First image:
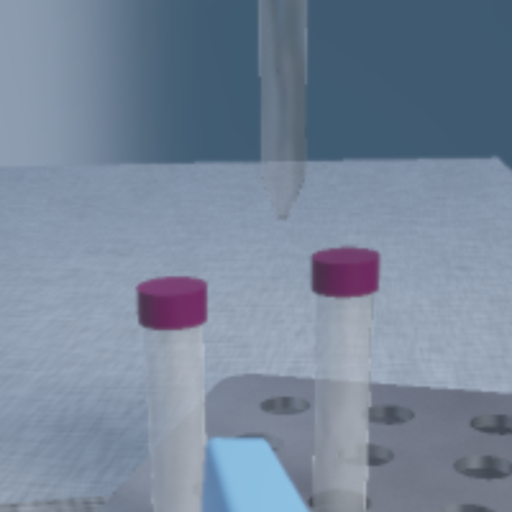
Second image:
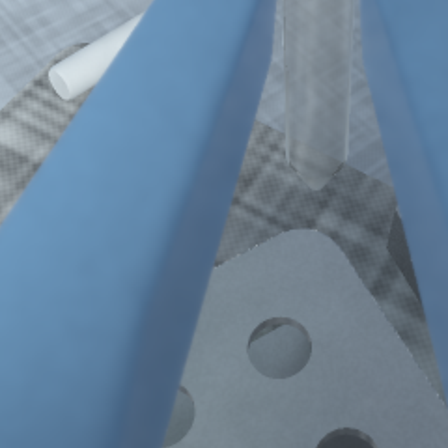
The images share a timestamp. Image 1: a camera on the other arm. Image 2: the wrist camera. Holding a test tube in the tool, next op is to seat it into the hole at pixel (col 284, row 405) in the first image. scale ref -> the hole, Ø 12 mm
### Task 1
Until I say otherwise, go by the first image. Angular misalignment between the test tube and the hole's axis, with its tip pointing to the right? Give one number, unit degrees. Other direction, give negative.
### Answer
-0.1

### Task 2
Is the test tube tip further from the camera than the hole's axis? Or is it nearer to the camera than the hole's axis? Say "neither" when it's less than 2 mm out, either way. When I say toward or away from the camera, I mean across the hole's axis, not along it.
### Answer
Further

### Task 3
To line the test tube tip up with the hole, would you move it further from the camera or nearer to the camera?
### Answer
Nearer

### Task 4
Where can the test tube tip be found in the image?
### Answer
(282, 217)

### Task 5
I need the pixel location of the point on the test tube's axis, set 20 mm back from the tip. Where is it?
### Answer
(283, 127)

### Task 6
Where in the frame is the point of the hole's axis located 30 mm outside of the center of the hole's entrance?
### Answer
(285, 282)

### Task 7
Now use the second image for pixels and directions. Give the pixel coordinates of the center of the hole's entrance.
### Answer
(279, 347)

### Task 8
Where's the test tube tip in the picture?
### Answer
(316, 183)

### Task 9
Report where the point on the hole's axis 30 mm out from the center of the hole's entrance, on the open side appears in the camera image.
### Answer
(277, 263)

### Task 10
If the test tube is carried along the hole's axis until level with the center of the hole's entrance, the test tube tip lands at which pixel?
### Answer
(314, 309)

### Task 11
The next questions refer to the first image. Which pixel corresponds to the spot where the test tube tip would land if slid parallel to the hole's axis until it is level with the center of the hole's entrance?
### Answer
(282, 391)

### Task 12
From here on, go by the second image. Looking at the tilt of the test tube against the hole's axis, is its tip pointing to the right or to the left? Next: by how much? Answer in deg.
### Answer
0.1° right
